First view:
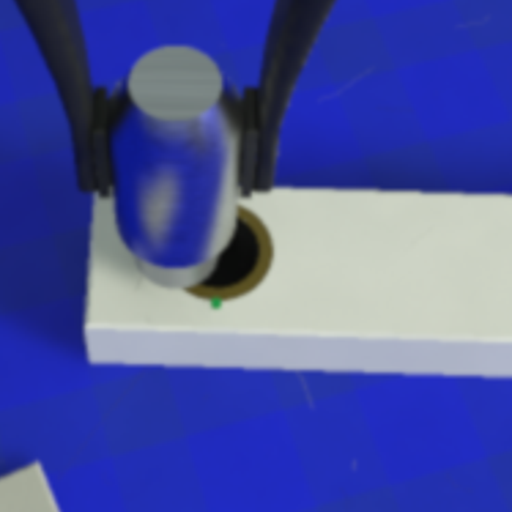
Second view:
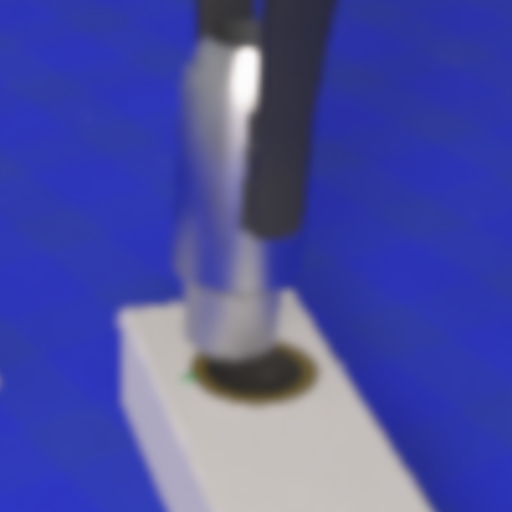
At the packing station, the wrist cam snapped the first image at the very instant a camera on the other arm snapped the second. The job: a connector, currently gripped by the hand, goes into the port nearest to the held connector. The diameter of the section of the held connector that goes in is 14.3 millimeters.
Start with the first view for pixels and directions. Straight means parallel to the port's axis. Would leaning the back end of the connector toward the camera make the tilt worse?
No

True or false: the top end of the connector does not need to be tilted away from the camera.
True

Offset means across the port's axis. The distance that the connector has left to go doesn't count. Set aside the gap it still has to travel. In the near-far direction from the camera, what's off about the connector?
It's too near the camera.

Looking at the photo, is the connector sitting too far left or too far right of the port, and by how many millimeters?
Too far left, 7.1 mm

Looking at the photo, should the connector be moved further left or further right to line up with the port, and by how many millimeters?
Further right, 7.1 mm
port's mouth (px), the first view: (217, 249)
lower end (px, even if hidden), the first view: (175, 256)
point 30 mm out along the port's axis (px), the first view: (223, 160)
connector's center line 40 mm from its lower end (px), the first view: (175, 121)
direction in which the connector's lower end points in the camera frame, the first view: [0.00, 0.51, 0.86]
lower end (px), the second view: (228, 345)
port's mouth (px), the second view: (254, 370)
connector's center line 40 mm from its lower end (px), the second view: (247, 97)
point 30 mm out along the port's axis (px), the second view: (259, 185)
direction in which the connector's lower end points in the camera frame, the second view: [-0.04, 0.92, 0.39]
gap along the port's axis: 0.3 mm
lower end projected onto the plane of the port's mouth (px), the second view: (228, 346)
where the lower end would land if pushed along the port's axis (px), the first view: (175, 257)

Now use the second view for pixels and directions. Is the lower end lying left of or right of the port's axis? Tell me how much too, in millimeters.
left, 3.8 mm
